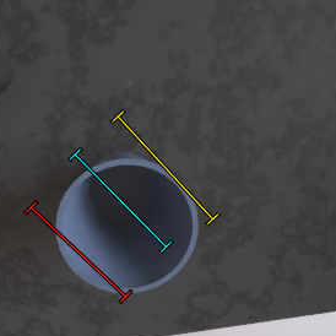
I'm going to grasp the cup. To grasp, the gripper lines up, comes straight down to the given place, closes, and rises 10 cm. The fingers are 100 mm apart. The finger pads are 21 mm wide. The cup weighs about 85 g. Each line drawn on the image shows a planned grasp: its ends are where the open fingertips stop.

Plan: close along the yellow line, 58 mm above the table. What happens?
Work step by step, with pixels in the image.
Open fingertips: [118, 116] and [212, 219]
Way in: clear.
The fingers overlap it by 47 mm from their tips.
They meet a corner or a slope.
That's too steep for friction to hold.
Answer: It slips out as the fingers close.
